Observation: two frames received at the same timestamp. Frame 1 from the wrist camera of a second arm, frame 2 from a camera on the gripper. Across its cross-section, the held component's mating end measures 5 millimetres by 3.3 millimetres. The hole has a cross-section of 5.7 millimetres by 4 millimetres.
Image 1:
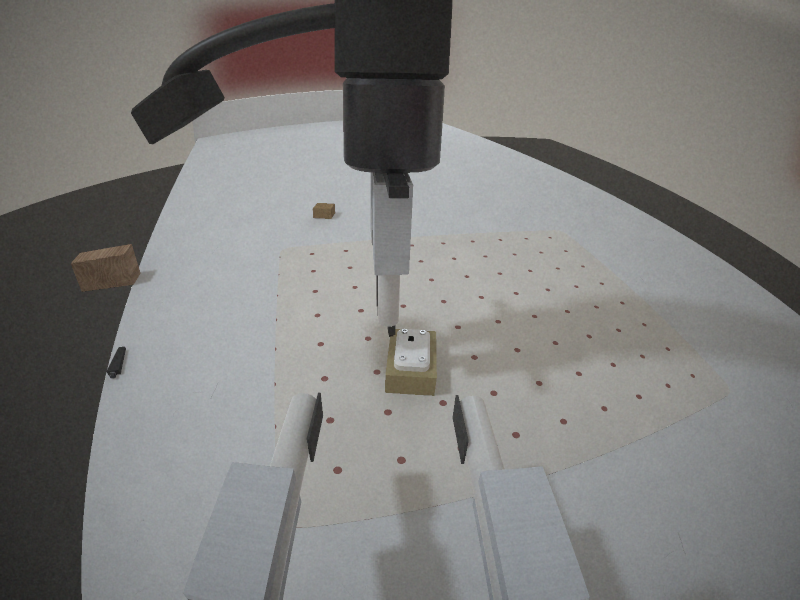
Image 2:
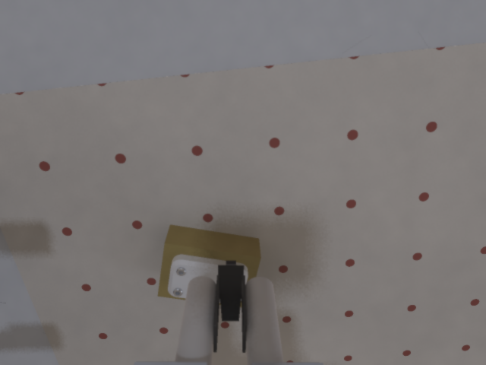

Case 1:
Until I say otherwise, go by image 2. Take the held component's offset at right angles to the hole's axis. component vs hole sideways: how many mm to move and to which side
4.3 mm, left
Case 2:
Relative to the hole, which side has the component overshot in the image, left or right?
Right
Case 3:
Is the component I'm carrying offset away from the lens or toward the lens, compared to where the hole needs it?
It's offset toward the lens.
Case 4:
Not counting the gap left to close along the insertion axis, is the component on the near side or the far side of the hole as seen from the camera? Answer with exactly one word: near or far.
near
